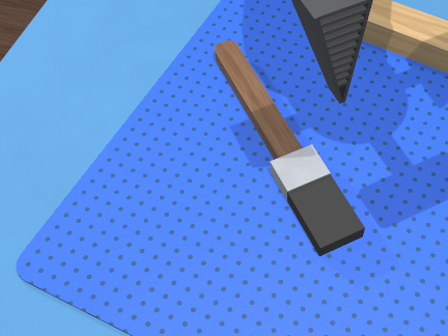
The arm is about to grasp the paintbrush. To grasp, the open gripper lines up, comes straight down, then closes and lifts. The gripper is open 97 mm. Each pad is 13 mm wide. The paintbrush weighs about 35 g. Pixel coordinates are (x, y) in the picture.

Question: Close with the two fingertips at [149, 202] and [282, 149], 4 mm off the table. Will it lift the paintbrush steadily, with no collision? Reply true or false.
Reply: false
